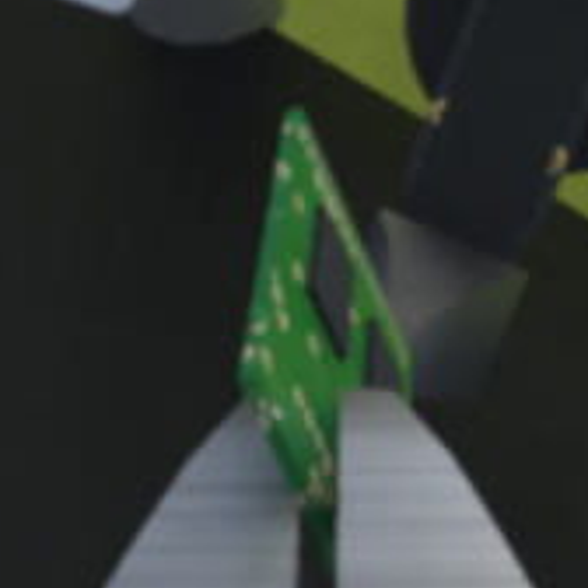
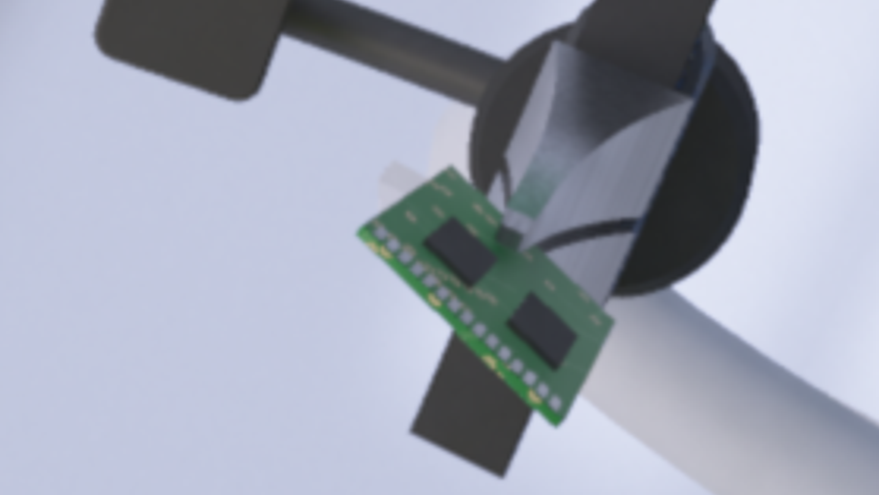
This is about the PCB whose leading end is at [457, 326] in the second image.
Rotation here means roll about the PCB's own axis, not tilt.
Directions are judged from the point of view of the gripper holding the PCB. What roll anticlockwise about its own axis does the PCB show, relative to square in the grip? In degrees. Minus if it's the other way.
+20

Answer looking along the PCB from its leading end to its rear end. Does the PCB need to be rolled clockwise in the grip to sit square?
No

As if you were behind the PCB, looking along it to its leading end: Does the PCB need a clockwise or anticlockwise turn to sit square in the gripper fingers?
Clockwise
